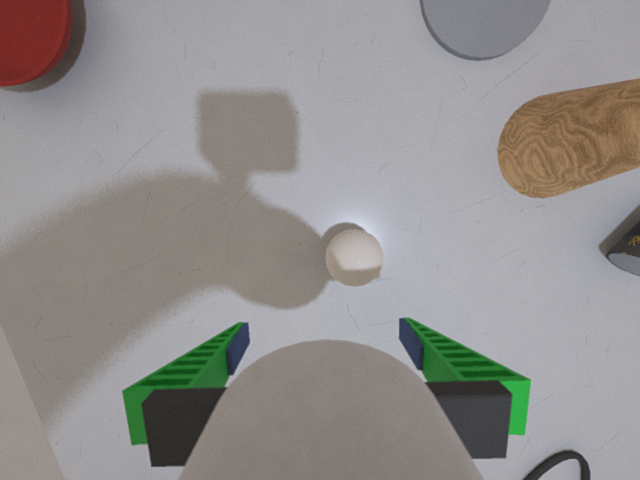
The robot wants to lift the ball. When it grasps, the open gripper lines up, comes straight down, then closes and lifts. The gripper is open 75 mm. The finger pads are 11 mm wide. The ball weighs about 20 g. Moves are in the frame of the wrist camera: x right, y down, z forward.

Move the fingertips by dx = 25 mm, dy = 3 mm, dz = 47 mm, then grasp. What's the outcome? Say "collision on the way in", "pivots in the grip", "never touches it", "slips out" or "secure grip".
never touches it

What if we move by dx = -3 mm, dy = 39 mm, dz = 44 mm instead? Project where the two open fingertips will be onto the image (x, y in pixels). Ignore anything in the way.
(265, 362) and (373, 359)

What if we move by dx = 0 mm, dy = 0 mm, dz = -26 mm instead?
(228, 359) and (422, 354)
